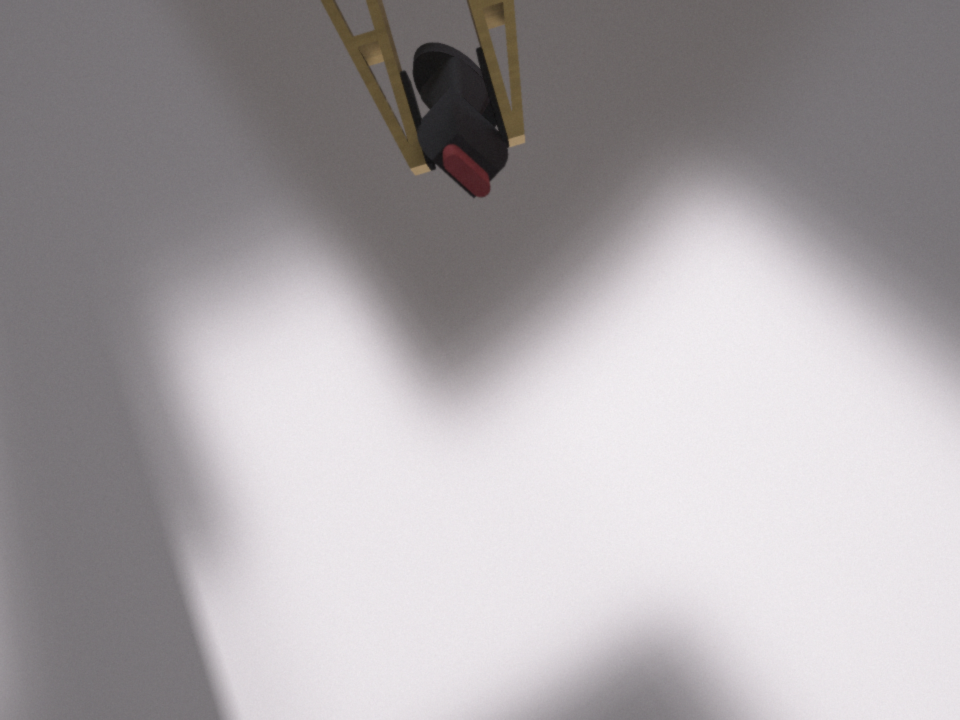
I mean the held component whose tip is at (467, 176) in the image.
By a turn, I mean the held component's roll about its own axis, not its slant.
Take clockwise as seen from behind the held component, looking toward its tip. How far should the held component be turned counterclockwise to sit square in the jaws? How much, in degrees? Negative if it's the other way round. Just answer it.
31
